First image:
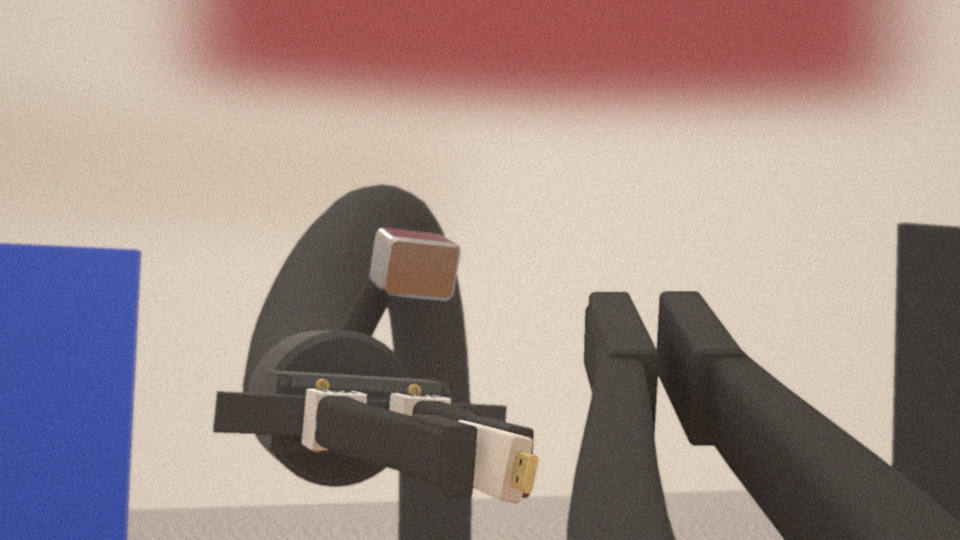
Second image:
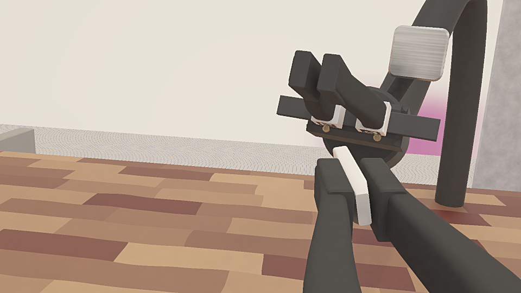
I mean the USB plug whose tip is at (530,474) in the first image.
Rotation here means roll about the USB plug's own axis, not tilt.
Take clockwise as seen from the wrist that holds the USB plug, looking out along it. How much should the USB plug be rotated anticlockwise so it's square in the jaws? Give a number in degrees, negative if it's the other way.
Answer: -9.0

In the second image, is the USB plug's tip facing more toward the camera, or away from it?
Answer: away

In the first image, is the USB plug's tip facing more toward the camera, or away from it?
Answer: toward

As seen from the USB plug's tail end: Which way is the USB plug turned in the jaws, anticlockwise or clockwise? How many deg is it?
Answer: 9.0 deg anticlockwise
